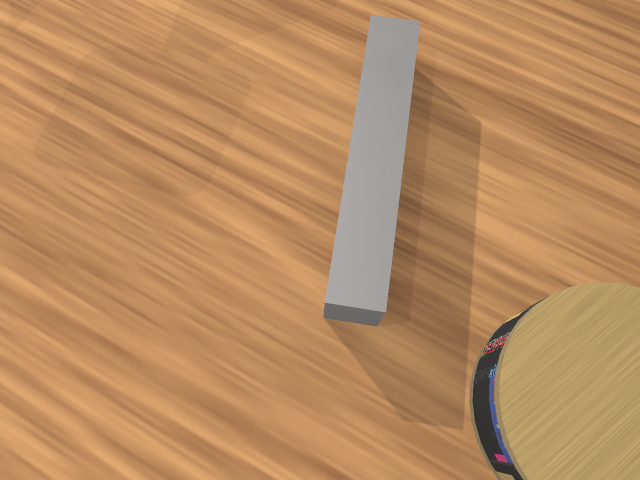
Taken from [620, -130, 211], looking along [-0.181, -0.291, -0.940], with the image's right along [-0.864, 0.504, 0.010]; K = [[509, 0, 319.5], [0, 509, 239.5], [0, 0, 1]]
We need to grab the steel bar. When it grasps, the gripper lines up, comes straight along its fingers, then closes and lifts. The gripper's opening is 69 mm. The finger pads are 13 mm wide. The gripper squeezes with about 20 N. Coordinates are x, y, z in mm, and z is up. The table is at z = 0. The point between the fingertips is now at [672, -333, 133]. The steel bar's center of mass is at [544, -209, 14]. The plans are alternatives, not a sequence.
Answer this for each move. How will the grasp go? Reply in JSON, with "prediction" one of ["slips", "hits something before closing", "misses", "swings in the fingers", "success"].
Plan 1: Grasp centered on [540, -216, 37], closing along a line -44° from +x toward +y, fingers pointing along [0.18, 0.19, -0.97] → {"prediction": "misses"}
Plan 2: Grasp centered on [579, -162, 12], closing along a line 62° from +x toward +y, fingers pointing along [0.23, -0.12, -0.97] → {"prediction": "hits something before closing"}
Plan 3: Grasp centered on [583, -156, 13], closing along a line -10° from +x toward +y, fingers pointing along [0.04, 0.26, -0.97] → {"prediction": "swings in the fingers"}
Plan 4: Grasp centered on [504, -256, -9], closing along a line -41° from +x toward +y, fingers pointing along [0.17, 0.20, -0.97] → {"prediction": "hits something before closing"}
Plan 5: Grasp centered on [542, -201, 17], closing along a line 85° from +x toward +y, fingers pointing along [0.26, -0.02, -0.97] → {"prediction": "hits something before closing"}
